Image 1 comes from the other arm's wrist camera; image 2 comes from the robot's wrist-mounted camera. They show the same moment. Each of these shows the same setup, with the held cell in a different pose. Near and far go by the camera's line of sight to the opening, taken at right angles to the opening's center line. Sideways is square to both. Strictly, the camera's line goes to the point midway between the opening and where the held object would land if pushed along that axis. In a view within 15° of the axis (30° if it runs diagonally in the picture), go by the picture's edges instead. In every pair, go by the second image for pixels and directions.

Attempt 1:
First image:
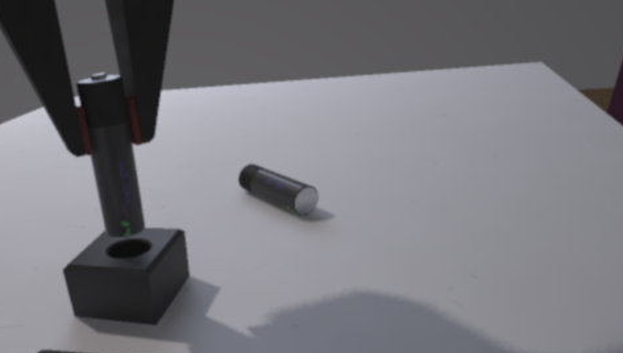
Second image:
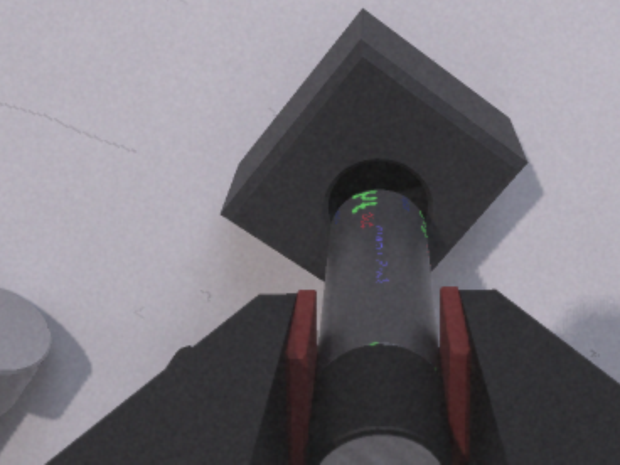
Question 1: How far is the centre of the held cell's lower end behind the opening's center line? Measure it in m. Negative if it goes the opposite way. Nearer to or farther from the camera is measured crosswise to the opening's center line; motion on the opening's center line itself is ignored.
0.0000

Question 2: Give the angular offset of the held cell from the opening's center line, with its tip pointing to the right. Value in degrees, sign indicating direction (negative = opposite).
0

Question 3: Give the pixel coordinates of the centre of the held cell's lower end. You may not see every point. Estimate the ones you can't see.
(378, 231)

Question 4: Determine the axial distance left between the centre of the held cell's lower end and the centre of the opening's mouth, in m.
0.0072

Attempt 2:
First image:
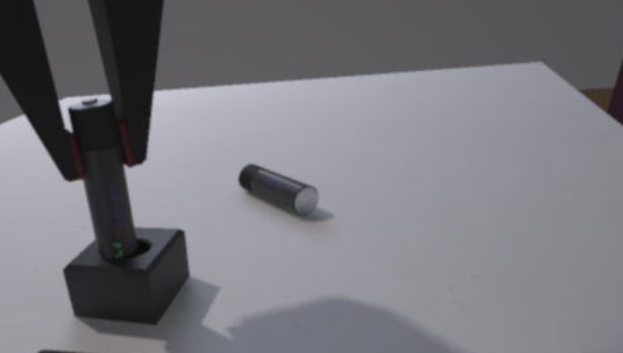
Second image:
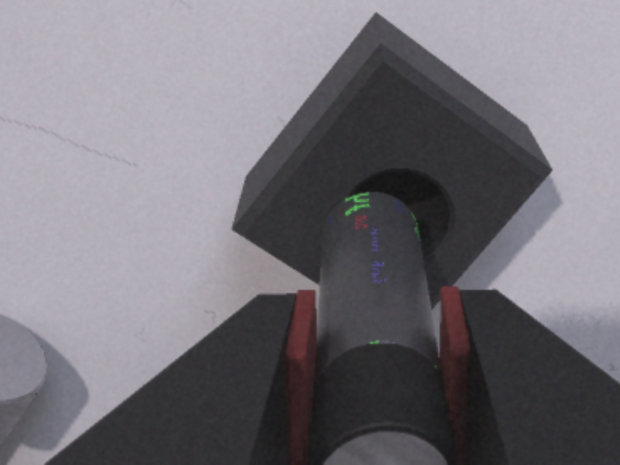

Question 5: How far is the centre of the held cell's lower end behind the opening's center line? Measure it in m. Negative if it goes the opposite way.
+0.0012

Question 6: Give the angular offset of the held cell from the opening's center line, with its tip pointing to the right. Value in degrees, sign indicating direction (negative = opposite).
0

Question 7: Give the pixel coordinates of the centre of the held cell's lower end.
(370, 234)

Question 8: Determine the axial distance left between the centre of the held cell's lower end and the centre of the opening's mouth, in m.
0.0010

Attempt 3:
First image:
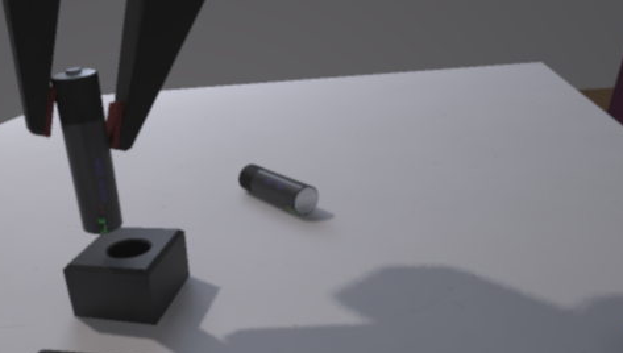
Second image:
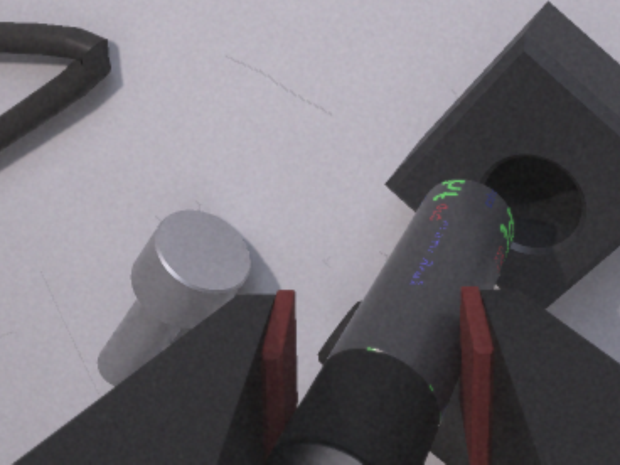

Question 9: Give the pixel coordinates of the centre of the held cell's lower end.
(467, 220)

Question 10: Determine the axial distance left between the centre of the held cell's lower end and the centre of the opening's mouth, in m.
0.0101
